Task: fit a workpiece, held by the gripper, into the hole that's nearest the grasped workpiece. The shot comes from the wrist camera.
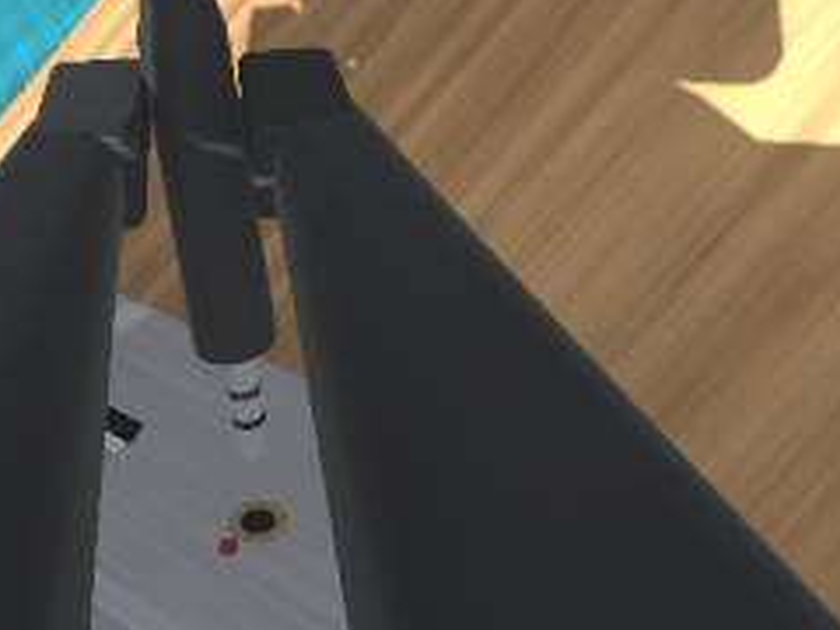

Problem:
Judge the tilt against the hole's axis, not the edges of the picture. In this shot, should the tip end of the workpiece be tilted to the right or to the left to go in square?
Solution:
It should be tilted to the left.
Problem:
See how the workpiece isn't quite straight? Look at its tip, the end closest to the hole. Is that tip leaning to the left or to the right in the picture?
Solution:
Right
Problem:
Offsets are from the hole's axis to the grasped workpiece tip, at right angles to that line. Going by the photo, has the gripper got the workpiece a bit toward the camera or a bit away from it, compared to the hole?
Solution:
A bit away from the camera, 2.4 mm.
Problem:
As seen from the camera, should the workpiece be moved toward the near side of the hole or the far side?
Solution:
near
